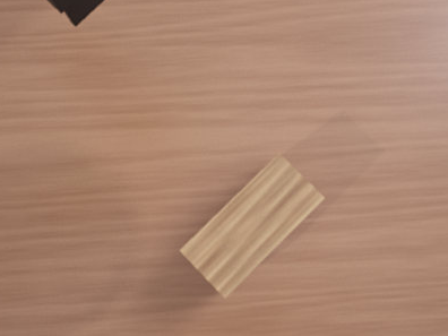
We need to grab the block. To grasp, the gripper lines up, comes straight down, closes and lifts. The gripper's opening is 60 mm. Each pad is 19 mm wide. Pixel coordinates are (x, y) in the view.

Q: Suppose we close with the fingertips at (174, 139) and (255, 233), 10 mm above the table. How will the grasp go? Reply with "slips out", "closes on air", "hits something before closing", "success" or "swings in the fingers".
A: hits something before closing
